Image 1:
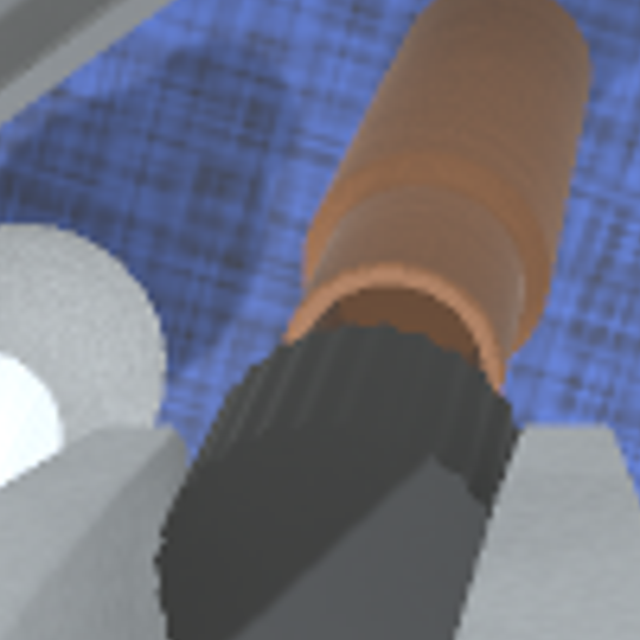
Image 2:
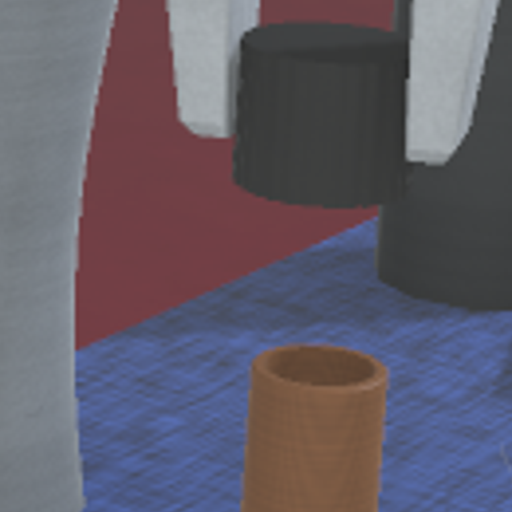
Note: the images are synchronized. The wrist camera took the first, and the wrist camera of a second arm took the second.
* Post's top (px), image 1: (391, 372)
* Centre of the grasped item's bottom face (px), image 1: (368, 478)
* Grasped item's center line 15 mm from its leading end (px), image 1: (332, 588)
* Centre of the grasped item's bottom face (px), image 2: (321, 182)
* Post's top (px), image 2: (319, 366)
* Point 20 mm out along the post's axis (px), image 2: (333, 185)
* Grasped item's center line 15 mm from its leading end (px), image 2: (331, 44)
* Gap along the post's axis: 20.5 mm
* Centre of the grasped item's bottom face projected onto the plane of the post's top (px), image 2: (307, 367)
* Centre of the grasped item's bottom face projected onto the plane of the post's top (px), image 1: (407, 357)
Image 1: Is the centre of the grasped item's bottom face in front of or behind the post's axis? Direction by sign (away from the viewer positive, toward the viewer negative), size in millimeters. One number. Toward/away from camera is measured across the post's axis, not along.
-1.3
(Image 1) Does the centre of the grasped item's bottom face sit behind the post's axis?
No
